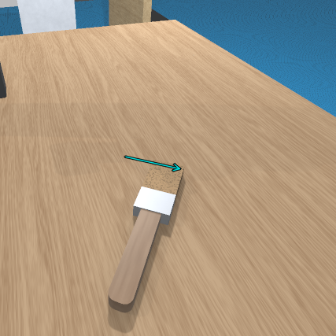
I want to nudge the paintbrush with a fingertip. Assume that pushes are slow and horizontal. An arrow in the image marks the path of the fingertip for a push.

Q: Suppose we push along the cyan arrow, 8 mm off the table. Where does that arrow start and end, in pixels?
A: From [125, 156] to [179, 168]

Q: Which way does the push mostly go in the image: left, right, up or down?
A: right

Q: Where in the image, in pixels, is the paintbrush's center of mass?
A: [151, 214]

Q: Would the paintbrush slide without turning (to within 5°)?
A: No
